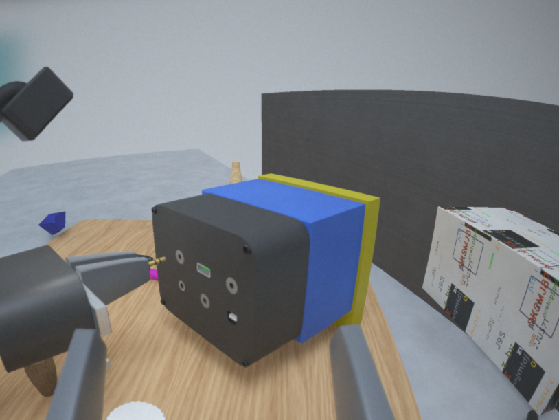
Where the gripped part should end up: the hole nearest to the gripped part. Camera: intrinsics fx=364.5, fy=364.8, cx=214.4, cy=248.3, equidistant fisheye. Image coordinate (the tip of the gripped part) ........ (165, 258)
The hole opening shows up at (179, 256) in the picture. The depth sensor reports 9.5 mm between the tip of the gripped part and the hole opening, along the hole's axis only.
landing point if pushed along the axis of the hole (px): (177, 255)
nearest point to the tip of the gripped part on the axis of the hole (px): (167, 260)
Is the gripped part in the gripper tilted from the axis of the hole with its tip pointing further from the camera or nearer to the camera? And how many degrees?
Can't tell exactly from this view: somewhere between 21° nearer and 7° further. A closer look or another angle would help.
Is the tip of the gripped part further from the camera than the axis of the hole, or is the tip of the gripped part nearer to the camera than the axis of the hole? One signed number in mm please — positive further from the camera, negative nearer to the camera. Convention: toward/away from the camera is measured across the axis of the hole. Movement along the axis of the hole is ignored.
+2.8
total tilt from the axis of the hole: 3°
